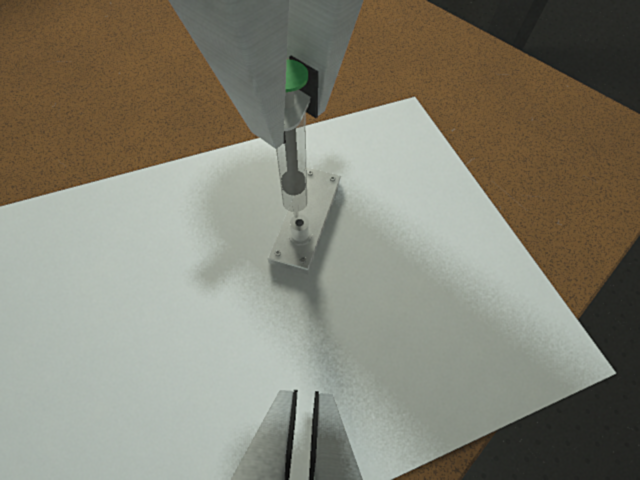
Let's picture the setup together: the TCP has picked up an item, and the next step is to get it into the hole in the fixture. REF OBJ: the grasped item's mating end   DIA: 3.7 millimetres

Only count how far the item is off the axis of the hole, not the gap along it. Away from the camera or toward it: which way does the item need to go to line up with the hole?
toward
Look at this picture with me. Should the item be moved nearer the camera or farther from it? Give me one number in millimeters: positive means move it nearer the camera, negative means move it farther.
+4.2 mm
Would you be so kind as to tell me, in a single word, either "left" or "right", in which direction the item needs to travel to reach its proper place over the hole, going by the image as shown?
right
